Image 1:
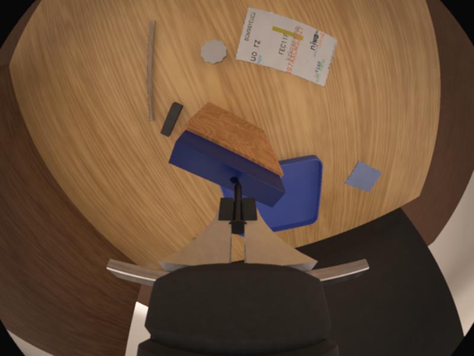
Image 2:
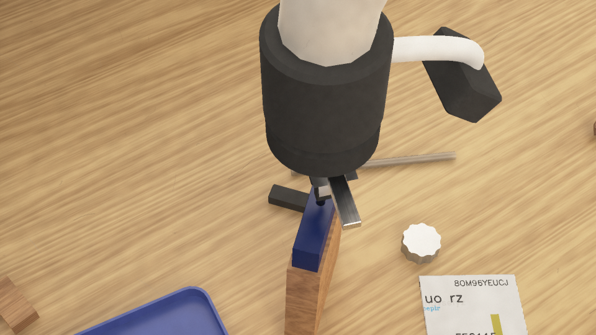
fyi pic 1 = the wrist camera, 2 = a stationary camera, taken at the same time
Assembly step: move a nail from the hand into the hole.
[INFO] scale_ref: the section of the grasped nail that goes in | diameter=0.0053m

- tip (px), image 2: [322, 205]

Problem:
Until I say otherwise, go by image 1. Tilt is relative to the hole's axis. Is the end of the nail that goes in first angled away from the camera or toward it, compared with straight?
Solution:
toward
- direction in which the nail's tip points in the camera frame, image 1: [0.00, -0.61, 0.79]
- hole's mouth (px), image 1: [234, 180]
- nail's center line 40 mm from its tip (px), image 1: [237, 223]
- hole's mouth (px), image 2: [320, 202]
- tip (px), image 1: [237, 180]

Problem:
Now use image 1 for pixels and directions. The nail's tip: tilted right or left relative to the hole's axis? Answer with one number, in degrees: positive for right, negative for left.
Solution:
0
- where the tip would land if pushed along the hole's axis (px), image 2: [321, 205]
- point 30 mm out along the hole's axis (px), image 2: [322, 177]
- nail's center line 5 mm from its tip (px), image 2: [322, 201]
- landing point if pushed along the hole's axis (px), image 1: [237, 180]
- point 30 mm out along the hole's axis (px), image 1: [233, 209]
